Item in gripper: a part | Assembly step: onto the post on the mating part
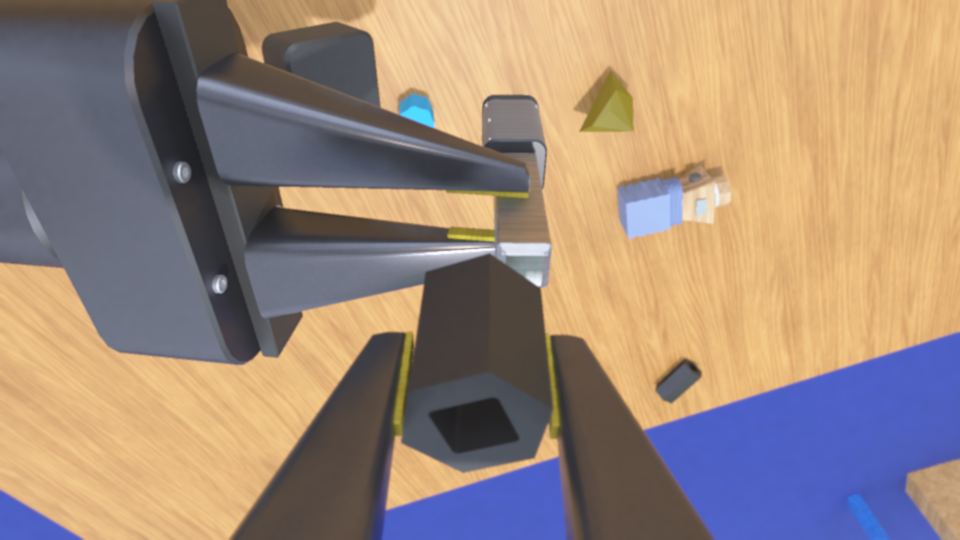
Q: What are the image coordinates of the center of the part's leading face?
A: [478, 304]
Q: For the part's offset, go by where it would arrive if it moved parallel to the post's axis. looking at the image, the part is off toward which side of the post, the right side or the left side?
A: the left side
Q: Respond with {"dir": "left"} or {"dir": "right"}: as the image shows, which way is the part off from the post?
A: {"dir": "left"}
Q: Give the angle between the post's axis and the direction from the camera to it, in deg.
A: 36
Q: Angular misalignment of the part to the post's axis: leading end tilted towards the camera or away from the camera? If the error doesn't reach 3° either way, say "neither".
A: neither
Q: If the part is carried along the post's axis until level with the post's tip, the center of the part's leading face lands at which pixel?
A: [478, 276]
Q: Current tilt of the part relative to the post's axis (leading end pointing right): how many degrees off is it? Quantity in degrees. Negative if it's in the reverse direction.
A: 1
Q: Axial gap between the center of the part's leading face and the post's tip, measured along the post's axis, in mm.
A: 10.1 mm
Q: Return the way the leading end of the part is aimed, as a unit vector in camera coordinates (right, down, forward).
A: [0.02, -0.61, 0.79]
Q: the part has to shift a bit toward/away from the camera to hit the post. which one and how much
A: toward, 1.2 mm
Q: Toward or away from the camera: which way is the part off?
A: Away from the camera
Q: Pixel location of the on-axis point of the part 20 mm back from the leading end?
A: [476, 371]
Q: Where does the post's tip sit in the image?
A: [523, 270]
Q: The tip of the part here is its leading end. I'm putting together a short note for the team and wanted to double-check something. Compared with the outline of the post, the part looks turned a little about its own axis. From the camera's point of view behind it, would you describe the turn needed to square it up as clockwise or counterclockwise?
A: Clockwise
